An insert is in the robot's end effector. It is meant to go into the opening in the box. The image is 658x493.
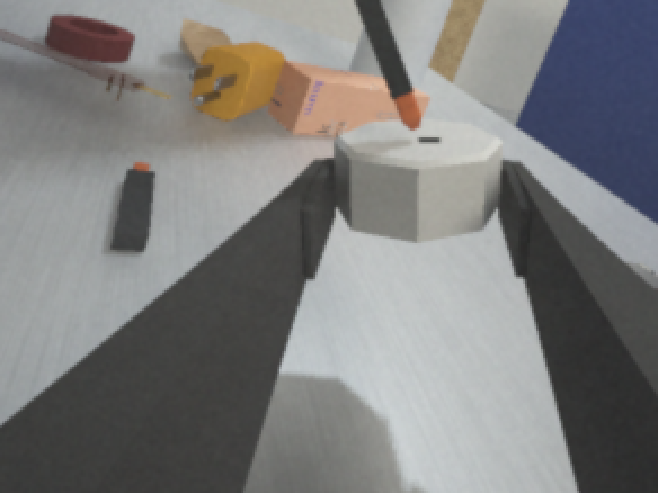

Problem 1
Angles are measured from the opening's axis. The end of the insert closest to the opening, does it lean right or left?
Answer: It leans right.
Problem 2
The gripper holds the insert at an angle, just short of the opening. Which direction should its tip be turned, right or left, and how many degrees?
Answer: Left, 21 degrees
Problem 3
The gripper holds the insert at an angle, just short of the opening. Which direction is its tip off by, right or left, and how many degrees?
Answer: Right, 21 degrees
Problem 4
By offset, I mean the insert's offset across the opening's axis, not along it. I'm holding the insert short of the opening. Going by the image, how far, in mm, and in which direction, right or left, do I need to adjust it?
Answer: 3.3 mm, right
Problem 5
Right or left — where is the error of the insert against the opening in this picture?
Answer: Left
